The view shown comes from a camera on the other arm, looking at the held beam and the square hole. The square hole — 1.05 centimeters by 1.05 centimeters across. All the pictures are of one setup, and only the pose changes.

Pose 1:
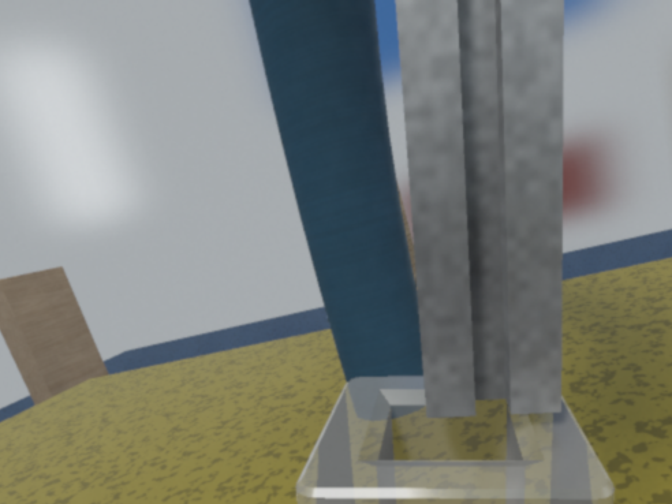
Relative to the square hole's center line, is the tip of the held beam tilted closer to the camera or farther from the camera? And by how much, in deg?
Farther, 1°
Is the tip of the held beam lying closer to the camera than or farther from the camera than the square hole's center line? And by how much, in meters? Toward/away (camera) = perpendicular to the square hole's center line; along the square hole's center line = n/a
Farther, 0.0031 m
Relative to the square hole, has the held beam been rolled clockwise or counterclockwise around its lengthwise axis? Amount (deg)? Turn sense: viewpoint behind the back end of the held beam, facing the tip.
Counterclockwise, 1°

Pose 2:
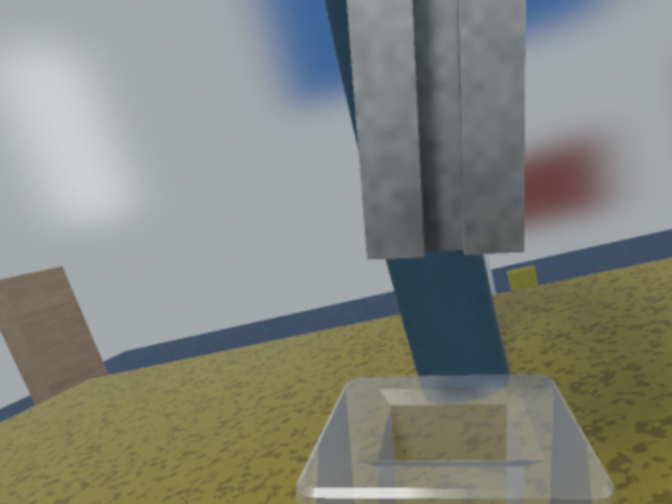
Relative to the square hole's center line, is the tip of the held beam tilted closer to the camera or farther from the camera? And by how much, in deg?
0°
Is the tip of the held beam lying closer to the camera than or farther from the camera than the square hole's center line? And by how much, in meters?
Farther, 0.0002 m
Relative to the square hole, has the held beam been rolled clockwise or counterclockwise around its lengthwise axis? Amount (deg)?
0°

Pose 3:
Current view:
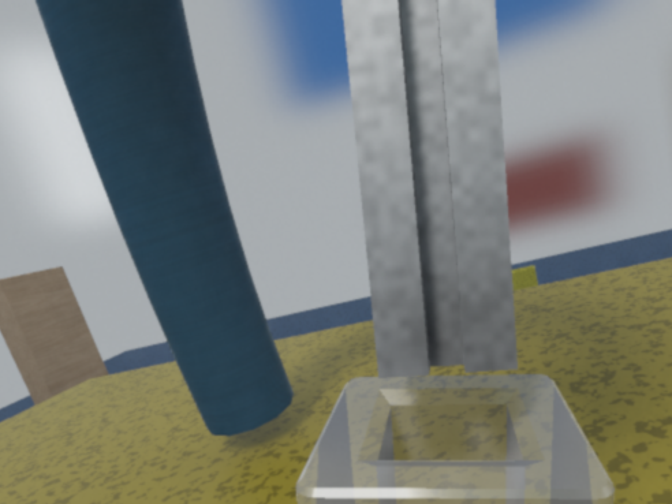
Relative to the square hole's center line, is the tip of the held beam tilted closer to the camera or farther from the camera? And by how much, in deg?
Closer, 8°
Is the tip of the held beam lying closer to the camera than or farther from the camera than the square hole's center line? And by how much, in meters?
Farther, 0.0020 m
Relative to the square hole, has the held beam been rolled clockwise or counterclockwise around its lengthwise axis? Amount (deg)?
0°

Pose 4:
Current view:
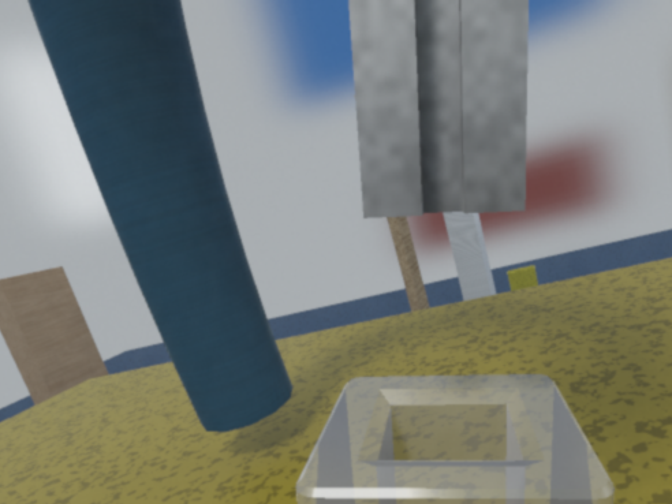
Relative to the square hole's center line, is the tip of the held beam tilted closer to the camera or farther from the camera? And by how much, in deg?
0°
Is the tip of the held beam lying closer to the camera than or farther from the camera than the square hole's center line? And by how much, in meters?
0.0000 m
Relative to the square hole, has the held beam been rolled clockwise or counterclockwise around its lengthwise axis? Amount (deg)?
0°
